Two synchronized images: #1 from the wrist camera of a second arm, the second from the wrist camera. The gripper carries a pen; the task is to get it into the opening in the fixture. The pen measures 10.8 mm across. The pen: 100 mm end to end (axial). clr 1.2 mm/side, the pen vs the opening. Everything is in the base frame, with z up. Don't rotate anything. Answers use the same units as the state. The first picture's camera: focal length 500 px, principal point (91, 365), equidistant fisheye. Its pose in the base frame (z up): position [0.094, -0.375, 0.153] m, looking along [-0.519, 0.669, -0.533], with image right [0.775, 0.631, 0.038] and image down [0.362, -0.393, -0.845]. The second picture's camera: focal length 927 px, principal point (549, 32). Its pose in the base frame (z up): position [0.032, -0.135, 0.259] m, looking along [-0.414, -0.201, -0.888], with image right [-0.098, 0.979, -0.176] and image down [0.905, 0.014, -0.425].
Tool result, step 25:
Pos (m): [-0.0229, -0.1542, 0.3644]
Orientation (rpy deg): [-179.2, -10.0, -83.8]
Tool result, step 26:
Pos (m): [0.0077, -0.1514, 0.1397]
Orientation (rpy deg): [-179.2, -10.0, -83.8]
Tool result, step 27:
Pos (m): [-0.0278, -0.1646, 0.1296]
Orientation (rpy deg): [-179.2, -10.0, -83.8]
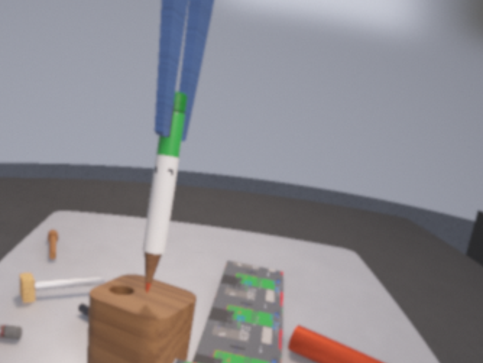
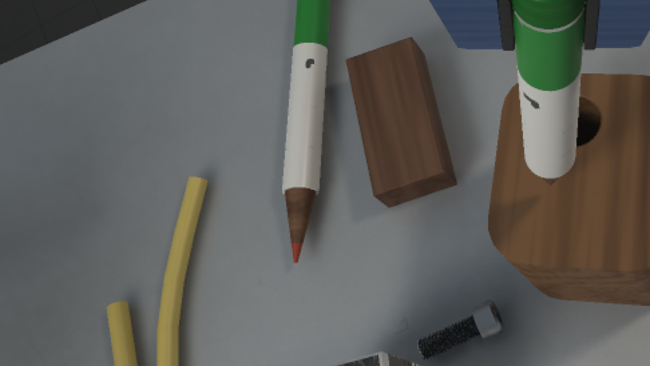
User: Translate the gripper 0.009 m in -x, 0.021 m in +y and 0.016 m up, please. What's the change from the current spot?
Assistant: [-0.0090, 0.0210, 0.0160]

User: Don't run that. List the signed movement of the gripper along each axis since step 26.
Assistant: [-0.0355, -0.0132, -0.0101]

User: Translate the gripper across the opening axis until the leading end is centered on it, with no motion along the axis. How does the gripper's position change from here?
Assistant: [-0.0175, 0.0032, 0.0000]
